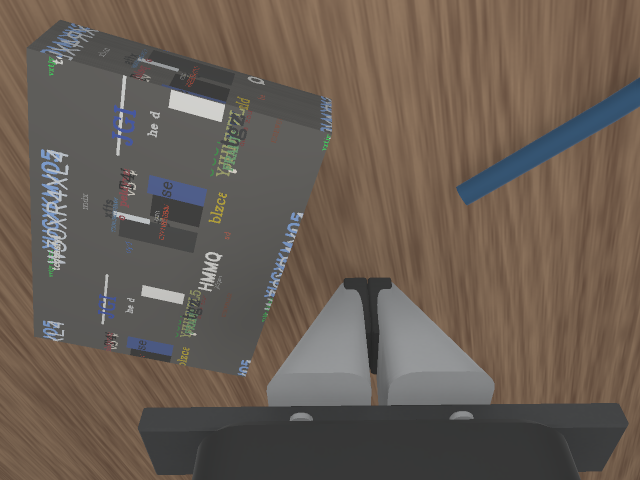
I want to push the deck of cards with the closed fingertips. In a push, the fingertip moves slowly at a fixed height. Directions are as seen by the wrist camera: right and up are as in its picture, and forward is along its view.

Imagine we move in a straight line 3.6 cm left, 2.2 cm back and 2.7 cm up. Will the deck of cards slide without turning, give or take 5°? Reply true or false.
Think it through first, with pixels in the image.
The push goes from [366, 298] to [229, 200].
In the image, it goes mostly left.
The center of mass is at [168, 229]. Projected to the push's height, it's at [166, 234].
The push's line passes above the center of mass.
Pushing left, above the center of mass, turns it counterclockwise.
Answer: false
